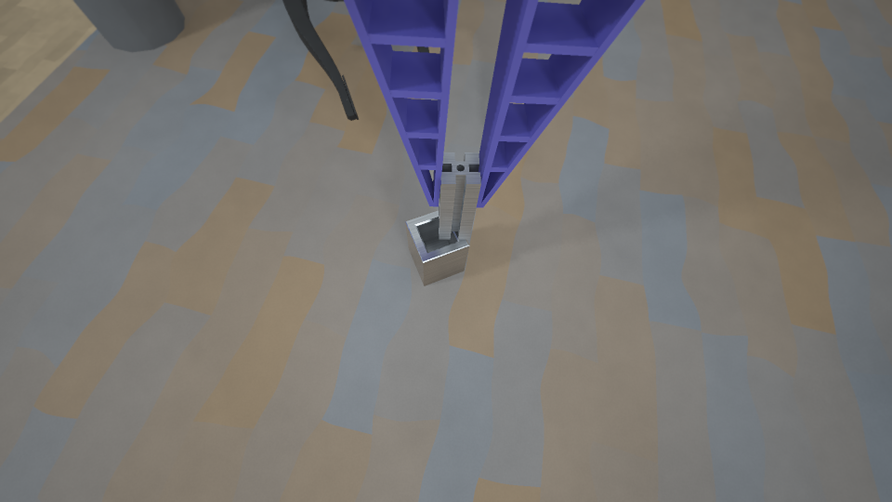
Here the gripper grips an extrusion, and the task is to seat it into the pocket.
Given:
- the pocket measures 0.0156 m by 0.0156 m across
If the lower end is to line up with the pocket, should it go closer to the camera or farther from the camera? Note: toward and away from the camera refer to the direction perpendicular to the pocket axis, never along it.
closer
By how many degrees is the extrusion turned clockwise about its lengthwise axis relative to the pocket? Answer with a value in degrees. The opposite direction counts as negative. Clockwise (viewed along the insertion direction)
22
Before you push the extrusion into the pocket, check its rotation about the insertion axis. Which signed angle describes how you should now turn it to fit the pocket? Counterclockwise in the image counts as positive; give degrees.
+22°
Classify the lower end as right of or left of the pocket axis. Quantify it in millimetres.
8 mm right
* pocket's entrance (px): [437, 233]
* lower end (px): [453, 225]
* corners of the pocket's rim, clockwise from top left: [416, 225], [445, 215], [457, 240], [428, 251]
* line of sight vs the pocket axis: 28 degrees
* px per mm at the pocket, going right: 2.0
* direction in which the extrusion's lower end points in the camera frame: [-0.04, 0.44, 0.90]
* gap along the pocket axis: 1 mm
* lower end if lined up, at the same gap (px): [437, 231]
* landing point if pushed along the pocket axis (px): [453, 226]
